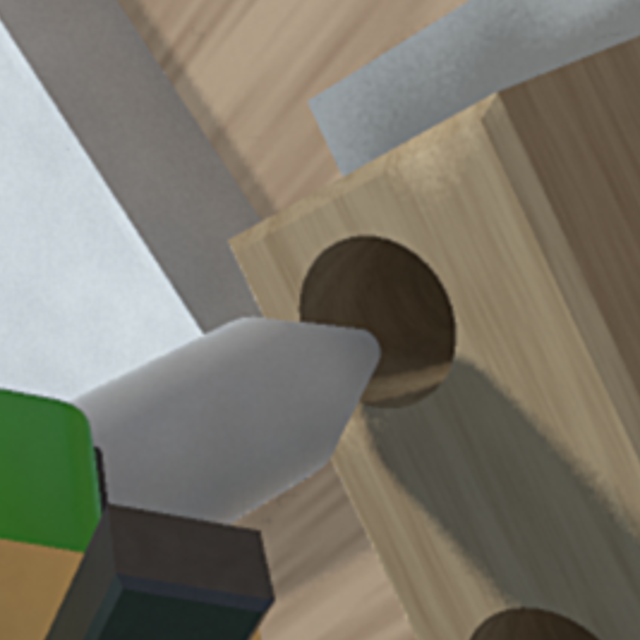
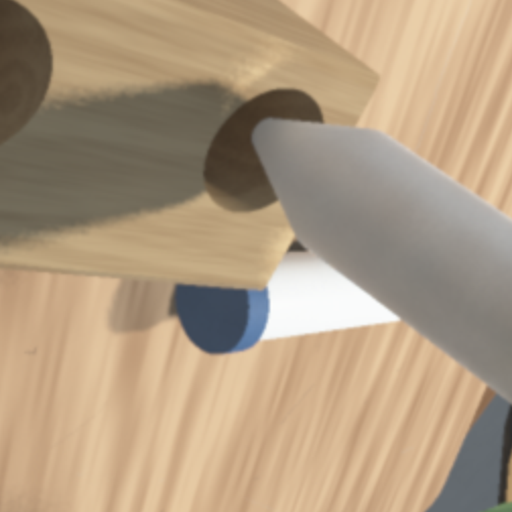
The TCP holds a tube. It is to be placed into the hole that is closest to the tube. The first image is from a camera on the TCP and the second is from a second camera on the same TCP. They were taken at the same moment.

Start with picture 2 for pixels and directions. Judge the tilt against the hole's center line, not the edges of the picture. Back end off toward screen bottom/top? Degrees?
Toward screen top, 3°
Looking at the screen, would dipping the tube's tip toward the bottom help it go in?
No
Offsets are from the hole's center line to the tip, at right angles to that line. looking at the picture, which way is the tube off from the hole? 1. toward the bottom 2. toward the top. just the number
2
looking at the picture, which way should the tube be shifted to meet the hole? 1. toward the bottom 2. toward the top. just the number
1
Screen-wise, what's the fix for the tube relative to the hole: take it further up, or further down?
Take it further down on the screen.
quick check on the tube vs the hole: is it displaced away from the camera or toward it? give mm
toward the camera, 3.0 mm
